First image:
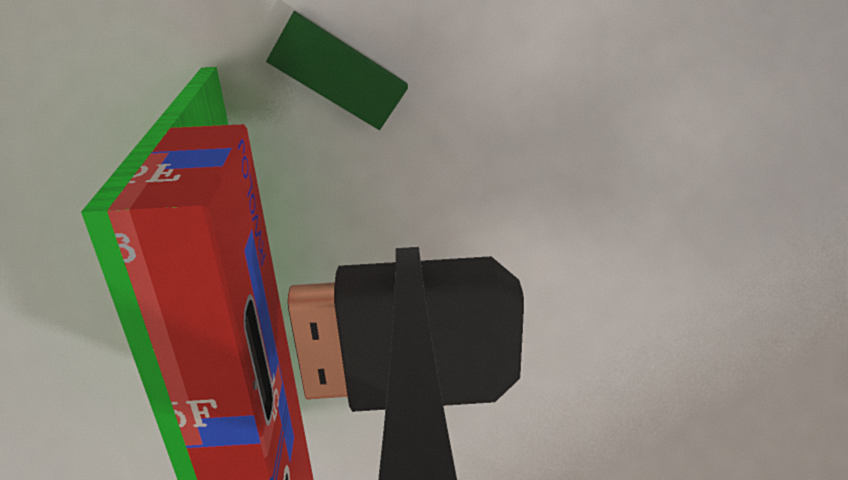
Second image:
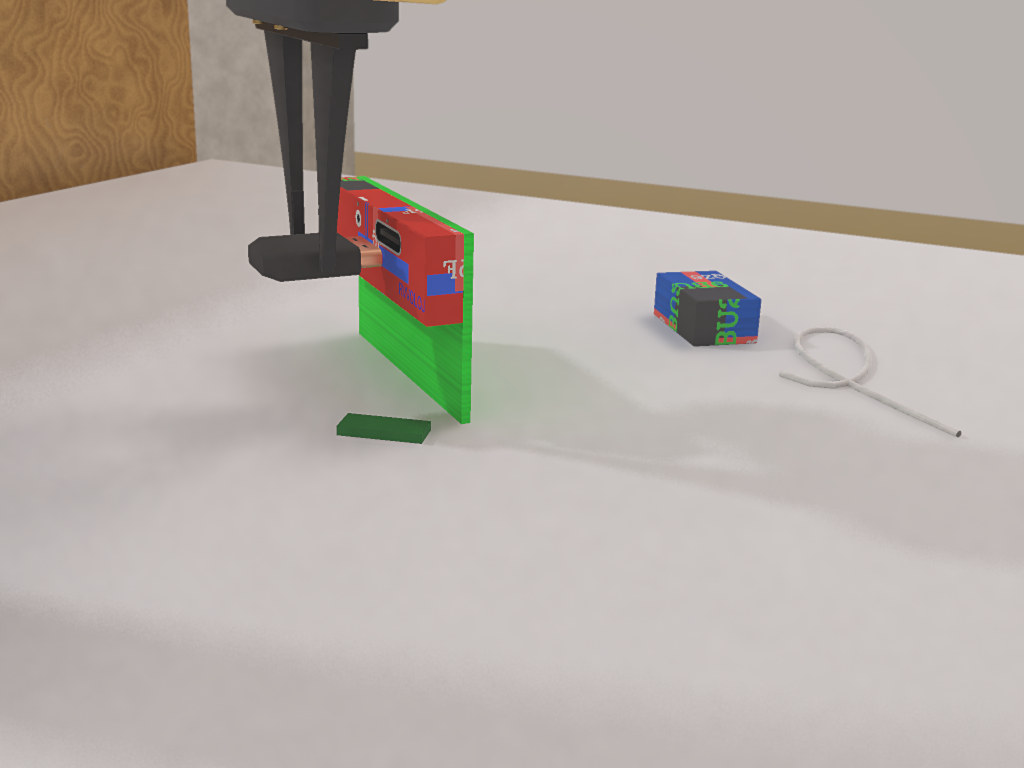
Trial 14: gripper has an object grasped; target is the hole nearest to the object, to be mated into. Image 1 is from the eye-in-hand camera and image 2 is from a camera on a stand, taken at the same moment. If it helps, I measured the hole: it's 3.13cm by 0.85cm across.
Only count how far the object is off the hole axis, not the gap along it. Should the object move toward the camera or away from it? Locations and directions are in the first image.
toward
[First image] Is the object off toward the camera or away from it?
away
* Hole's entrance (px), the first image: (259, 362)
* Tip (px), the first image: (298, 344)
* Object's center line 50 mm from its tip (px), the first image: (516, 330)
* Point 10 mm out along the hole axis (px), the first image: (305, 359)
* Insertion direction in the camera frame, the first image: [-1.00, 0.05, -0.02]
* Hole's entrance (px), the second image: (387, 236)
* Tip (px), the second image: (370, 250)
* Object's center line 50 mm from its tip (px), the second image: (257, 259)
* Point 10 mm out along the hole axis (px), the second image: (366, 238)
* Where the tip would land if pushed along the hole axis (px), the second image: (387, 249)
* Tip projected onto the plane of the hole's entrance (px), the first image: (264, 346)
